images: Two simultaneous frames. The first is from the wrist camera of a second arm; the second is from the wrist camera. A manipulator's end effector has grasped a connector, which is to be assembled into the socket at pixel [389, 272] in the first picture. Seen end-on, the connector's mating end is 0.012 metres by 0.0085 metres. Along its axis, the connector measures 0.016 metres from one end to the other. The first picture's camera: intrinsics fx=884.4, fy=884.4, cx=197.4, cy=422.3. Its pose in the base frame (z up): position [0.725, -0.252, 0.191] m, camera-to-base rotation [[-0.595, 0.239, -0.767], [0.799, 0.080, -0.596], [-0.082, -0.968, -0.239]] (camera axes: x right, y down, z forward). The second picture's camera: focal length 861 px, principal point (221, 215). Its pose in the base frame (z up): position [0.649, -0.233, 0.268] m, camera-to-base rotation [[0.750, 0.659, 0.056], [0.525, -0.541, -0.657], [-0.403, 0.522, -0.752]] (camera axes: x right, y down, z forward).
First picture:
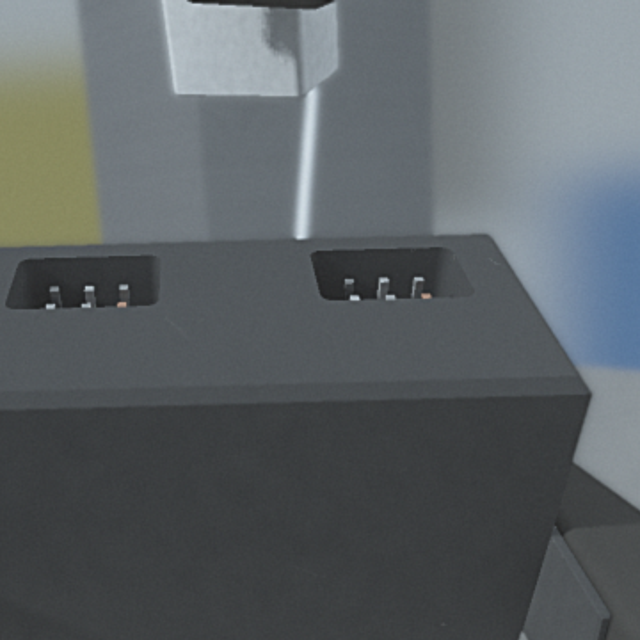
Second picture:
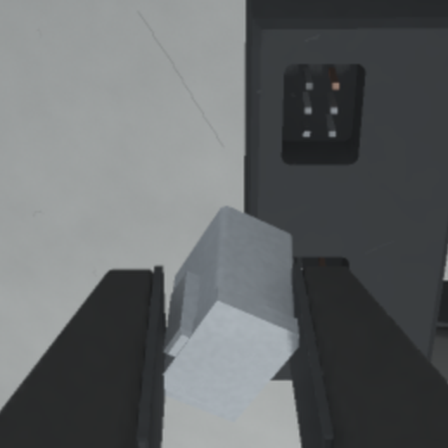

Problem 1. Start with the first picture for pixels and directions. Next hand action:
Swing the connector's back end 6 degrees to the right, pivoting on its leading end. Roll it 29 degrees anticlockwise, as seen from its back end. Shift the connector 12.1 mm to the right and 8.5 mm nearer to the camera. Then guide it straight in.

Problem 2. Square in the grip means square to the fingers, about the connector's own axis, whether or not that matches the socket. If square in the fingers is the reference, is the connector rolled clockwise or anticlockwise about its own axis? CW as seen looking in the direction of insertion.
clockwise
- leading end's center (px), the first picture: (256, 83)
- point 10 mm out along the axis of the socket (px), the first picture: (403, 156)
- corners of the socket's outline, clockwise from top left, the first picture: (308, 250), (450, 246), (477, 296), (321, 301)
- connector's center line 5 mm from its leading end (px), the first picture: (251, 20)
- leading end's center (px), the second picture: (232, 257)
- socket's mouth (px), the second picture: (322, 116)
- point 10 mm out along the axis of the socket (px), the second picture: (330, 156)
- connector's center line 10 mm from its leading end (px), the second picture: (228, 322)
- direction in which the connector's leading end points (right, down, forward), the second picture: [0.04, -0.60, 0.80]
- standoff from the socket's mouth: 12.8 mm
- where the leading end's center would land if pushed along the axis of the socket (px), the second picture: (232, 197)
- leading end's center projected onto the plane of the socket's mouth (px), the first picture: (254, 224)

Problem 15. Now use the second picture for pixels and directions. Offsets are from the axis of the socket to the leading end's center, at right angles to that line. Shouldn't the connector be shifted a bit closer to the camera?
Yes

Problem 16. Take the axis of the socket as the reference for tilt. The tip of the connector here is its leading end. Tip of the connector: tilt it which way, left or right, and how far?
3° to the left

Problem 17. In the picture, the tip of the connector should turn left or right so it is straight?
left
